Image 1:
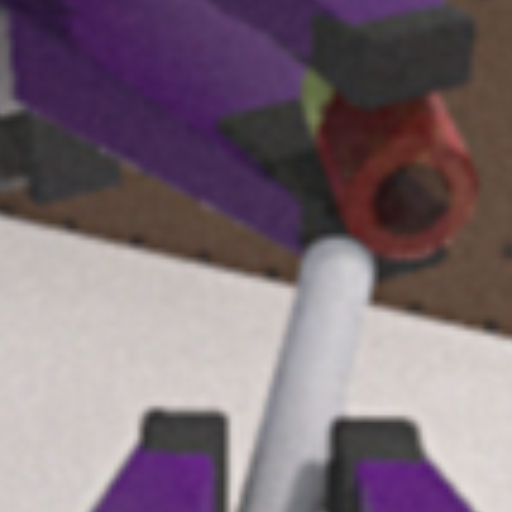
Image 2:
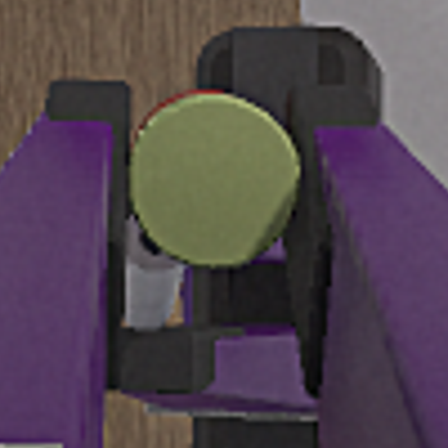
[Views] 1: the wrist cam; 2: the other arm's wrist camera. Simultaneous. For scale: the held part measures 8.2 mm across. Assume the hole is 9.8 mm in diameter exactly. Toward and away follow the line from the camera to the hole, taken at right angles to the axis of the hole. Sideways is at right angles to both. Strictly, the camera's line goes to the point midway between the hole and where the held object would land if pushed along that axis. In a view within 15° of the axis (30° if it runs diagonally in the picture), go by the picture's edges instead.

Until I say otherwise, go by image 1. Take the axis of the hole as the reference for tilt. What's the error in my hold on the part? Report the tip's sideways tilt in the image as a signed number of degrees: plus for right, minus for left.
17°
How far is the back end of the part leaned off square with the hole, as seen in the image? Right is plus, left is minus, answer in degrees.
-17°
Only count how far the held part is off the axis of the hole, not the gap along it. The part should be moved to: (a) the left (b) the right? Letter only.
b
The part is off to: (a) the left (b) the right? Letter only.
a
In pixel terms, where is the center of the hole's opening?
(411, 200)
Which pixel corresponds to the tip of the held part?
(338, 269)
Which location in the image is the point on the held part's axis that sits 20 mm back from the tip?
(313, 369)
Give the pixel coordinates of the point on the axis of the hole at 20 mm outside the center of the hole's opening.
(451, 293)
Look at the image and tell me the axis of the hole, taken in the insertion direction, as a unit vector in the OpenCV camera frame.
[-0.10, -0.66, 0.74]
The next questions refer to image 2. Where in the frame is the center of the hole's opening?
(202, 161)
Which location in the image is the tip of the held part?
(156, 237)
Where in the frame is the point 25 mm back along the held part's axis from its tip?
(150, 273)
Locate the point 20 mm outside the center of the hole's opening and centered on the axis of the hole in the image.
(196, 150)
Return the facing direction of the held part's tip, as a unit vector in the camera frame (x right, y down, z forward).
[-0.01, -0.20, -0.98]
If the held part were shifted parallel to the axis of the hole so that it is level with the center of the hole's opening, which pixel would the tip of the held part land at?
(156, 244)
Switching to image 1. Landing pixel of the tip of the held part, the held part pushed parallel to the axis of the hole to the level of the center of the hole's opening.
(328, 241)
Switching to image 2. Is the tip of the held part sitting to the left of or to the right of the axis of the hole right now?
Left
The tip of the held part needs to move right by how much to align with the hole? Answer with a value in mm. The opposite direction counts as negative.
5
